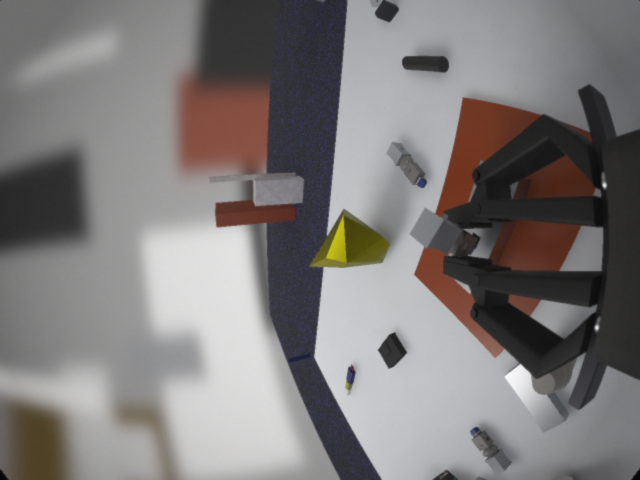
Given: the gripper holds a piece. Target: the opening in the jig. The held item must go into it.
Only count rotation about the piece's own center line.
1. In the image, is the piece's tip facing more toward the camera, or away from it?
Away
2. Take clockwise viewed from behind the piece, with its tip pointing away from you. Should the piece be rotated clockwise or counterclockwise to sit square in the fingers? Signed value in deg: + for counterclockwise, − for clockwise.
31
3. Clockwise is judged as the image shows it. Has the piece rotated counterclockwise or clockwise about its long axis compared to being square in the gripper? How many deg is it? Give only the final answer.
Clockwise, 31°
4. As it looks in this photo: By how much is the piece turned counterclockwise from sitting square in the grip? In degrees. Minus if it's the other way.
-31
